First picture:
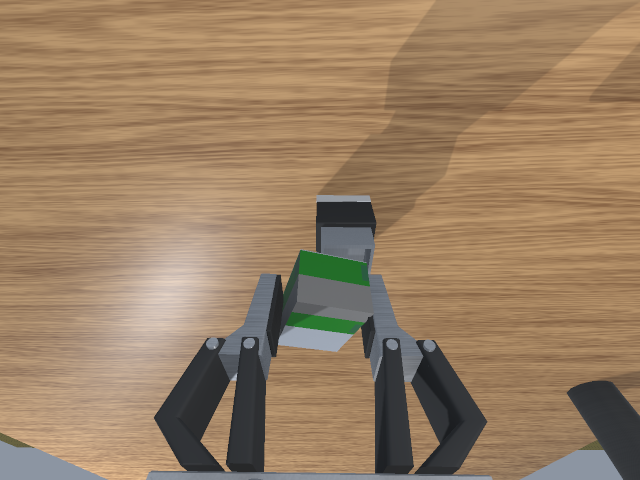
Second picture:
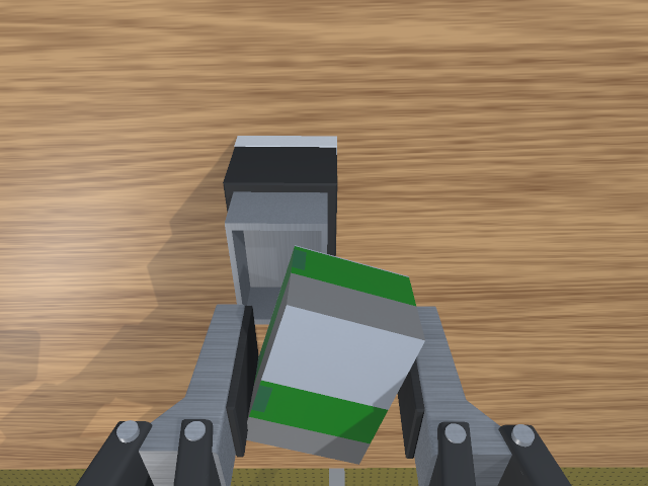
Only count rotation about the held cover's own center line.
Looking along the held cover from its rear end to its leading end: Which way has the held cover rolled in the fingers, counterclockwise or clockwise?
Clockwise

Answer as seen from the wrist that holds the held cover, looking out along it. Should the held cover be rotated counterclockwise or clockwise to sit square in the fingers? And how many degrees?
Counterclockwise, 17°

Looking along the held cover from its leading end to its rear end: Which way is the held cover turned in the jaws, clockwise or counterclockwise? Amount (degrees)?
Counterclockwise, 17°

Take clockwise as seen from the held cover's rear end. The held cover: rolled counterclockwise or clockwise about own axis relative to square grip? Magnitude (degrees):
Clockwise, 17°

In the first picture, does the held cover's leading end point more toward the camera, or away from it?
Away
